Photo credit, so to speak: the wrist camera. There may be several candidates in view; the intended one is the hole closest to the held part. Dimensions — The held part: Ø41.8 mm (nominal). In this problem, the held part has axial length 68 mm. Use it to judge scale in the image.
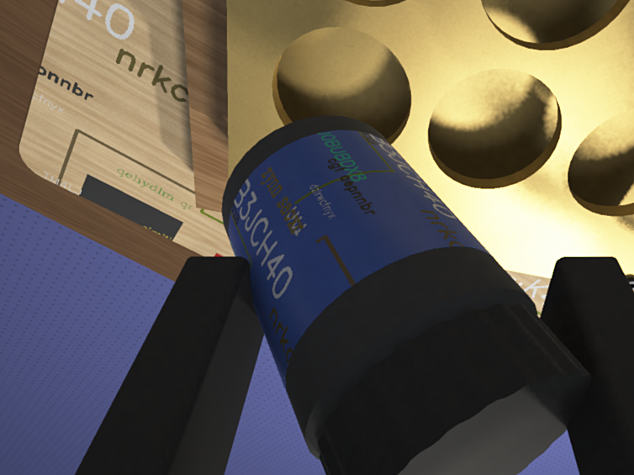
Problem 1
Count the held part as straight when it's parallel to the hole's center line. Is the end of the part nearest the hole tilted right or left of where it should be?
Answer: left
